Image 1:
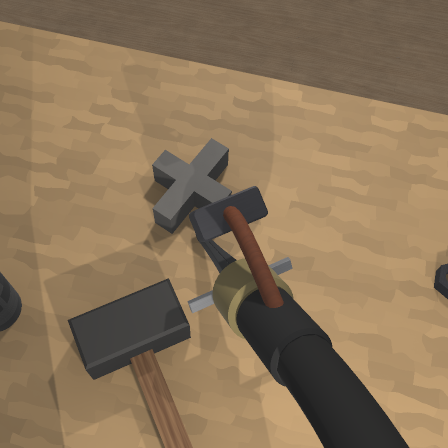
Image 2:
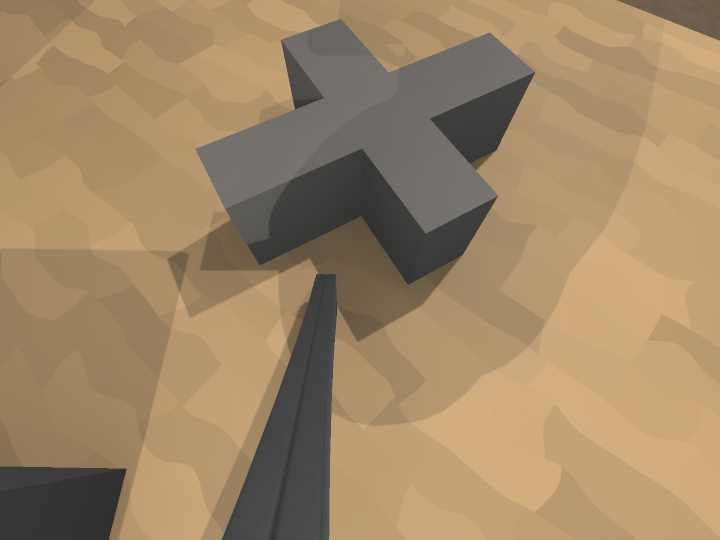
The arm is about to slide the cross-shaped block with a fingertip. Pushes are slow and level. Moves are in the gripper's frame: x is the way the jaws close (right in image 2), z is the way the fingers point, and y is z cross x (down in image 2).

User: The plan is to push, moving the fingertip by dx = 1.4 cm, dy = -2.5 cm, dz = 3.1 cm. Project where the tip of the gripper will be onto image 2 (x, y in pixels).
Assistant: (369, 187)

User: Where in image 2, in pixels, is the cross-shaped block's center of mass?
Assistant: (373, 149)

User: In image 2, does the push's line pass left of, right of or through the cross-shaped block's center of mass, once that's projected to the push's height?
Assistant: Through it

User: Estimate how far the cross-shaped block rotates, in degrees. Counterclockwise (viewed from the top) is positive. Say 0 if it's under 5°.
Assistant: 0
